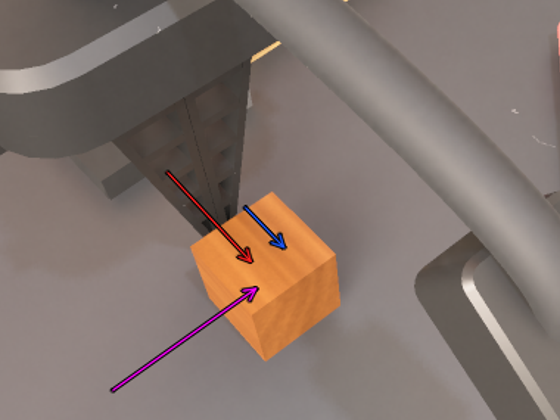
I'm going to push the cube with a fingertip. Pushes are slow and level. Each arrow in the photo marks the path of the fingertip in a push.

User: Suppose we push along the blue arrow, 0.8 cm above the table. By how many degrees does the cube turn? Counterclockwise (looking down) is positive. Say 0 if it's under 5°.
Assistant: -7
